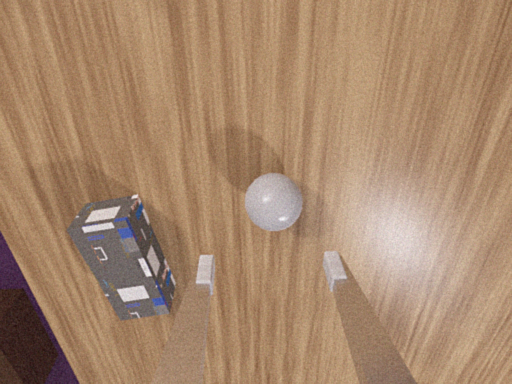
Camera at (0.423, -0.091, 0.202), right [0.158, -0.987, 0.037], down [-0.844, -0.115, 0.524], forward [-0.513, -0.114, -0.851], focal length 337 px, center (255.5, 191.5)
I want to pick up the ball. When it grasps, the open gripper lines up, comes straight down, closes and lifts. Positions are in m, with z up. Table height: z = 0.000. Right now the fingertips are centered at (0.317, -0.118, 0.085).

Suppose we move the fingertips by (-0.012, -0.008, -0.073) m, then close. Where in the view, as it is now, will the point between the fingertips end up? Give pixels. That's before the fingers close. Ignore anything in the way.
(269, 198)

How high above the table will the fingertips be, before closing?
0.012 m

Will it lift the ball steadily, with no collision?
Yes

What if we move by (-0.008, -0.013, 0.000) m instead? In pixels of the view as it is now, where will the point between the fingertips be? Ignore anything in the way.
(292, 274)

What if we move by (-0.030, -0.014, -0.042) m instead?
(277, 249)

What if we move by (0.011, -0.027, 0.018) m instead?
(340, 276)

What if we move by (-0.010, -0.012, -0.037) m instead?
(281, 229)
